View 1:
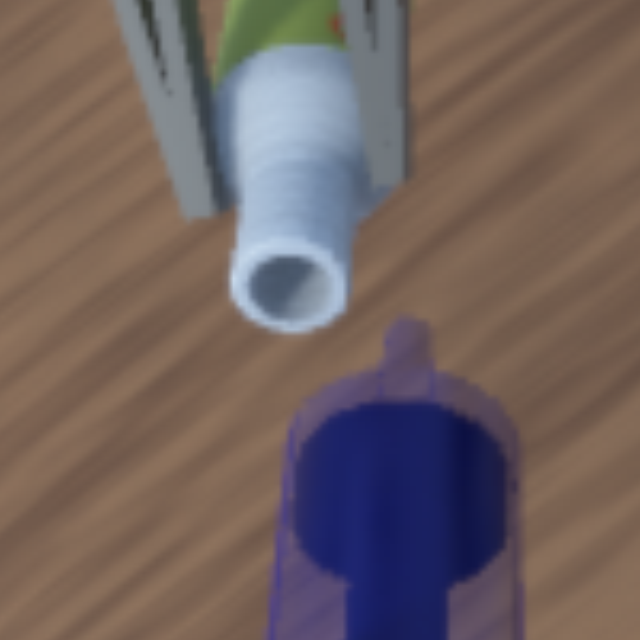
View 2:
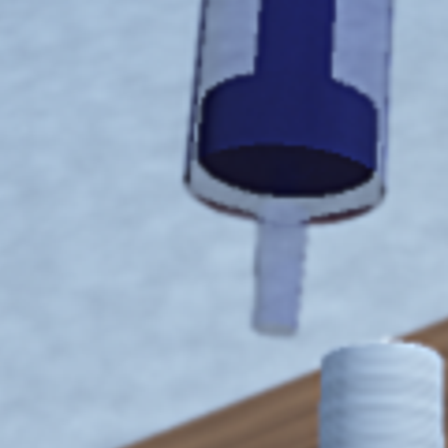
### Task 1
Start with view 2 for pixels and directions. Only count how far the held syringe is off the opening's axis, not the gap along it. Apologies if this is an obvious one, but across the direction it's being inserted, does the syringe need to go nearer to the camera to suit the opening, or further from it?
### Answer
nearer

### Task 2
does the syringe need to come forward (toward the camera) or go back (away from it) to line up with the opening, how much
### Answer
forward, 5 mm

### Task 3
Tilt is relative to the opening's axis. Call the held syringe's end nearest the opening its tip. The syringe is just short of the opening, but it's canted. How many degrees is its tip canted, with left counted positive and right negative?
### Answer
+2°

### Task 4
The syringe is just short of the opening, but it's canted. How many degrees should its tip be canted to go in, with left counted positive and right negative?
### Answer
-2°

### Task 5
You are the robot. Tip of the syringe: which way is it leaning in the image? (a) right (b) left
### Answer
b

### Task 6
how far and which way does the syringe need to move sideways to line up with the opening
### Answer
11 mm right

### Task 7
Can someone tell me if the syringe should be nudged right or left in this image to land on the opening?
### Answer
It should be nudged right.

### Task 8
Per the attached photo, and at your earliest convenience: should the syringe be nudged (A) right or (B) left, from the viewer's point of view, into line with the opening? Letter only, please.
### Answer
A
